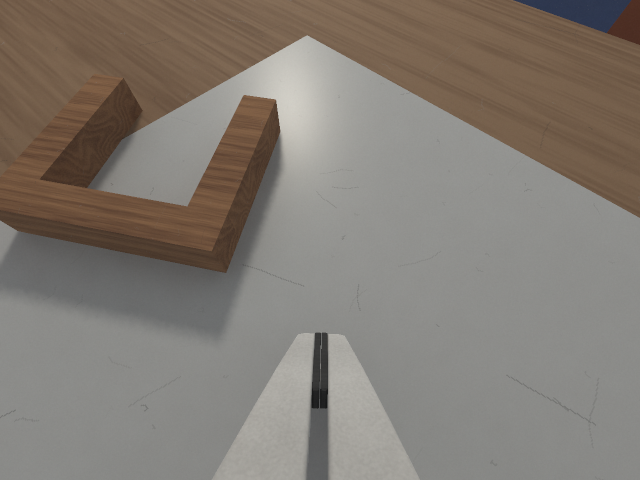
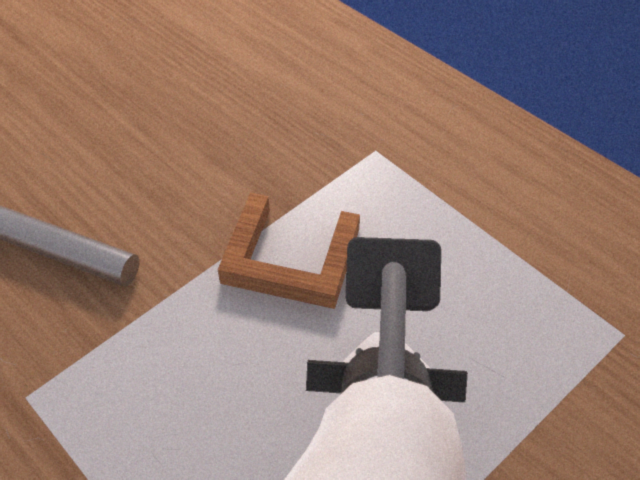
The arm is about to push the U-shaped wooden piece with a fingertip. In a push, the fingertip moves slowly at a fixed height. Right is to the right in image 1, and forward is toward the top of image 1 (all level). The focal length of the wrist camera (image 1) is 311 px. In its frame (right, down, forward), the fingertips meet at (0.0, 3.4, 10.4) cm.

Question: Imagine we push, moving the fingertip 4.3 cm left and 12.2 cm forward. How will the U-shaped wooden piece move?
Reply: It slides, and turns counterclockwise by about 25° (seen from above).

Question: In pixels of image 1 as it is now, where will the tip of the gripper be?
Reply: (239, 100)

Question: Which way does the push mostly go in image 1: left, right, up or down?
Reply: up

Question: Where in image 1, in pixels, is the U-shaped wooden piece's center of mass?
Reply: (143, 177)
